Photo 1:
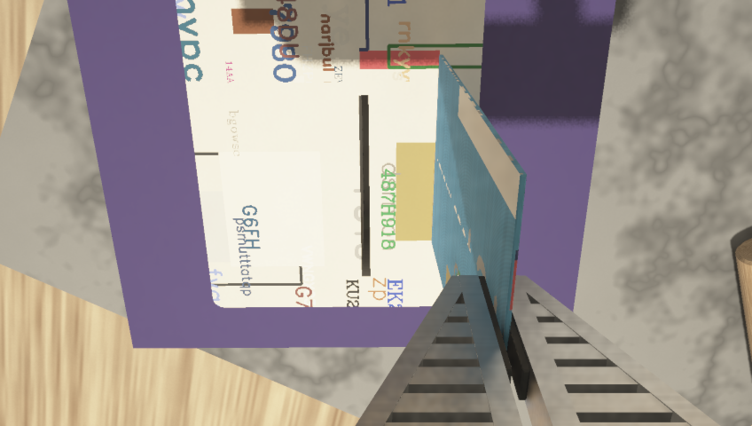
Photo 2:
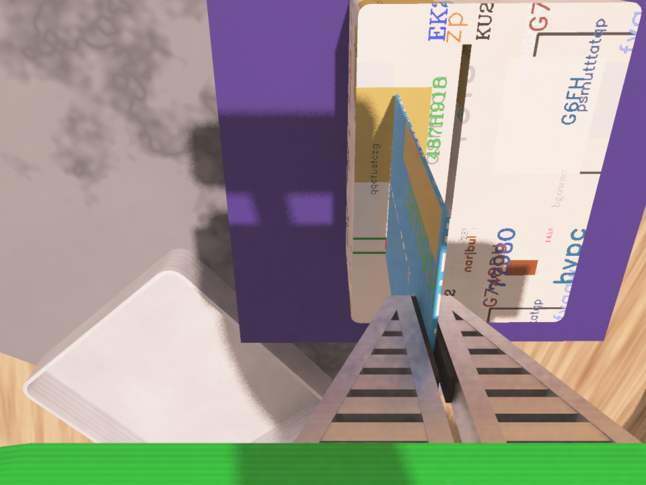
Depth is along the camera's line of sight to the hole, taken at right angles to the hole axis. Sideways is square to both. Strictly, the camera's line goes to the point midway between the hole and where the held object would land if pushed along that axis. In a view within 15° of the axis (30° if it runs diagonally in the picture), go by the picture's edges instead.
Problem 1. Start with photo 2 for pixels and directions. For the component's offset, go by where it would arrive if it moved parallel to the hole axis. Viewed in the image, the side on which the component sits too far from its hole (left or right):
Left

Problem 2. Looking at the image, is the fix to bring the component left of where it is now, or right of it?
The fix is to bring it right.

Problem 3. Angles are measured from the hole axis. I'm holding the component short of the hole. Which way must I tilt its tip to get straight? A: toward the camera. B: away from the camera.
A

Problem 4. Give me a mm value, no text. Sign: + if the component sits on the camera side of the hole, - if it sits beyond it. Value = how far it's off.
-1.6

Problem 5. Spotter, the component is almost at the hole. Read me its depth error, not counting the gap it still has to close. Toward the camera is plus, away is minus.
-1.6 mm
